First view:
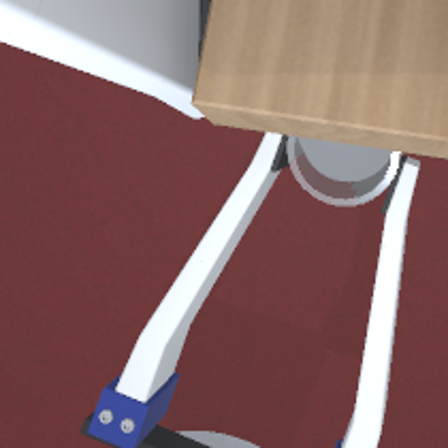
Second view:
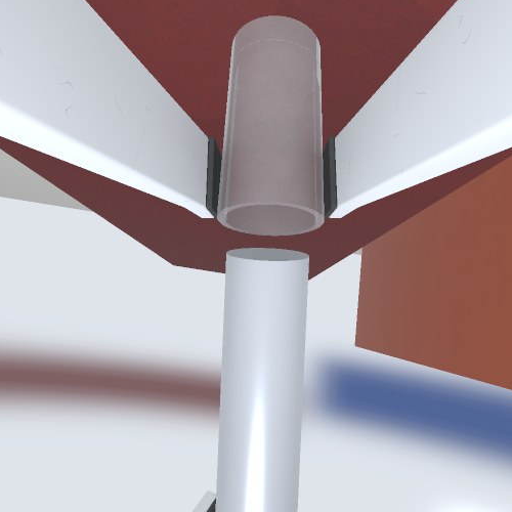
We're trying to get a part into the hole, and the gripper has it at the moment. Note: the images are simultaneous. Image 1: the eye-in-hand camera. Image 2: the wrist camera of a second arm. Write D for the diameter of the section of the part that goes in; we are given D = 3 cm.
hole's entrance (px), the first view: (342, 151)
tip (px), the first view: (348, 134)
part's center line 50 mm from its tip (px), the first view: (348, 103)
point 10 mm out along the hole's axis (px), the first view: (338, 158)
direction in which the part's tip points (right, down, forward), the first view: [-0.02, 0.19, 0.98]
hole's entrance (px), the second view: (270, 221)
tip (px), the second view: (268, 253)
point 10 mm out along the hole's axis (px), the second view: (269, 248)
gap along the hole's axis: 10 mm
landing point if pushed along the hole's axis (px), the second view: (268, 228)
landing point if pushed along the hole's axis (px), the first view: (352, 128)

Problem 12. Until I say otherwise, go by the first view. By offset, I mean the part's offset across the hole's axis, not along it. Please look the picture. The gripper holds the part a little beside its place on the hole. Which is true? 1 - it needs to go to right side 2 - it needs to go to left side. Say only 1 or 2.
2

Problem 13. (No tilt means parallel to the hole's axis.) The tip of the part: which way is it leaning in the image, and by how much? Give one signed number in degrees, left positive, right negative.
8°

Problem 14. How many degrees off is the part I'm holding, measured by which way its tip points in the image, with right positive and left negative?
-8°

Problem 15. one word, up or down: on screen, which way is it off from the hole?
up

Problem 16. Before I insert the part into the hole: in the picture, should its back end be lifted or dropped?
Dropped

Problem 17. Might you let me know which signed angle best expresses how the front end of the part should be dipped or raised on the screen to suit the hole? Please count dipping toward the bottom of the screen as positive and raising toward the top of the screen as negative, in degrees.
-20°

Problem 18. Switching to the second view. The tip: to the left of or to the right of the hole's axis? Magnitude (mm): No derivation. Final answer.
left, 1 mm

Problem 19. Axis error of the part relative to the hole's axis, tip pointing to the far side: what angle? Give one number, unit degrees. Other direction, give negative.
-22
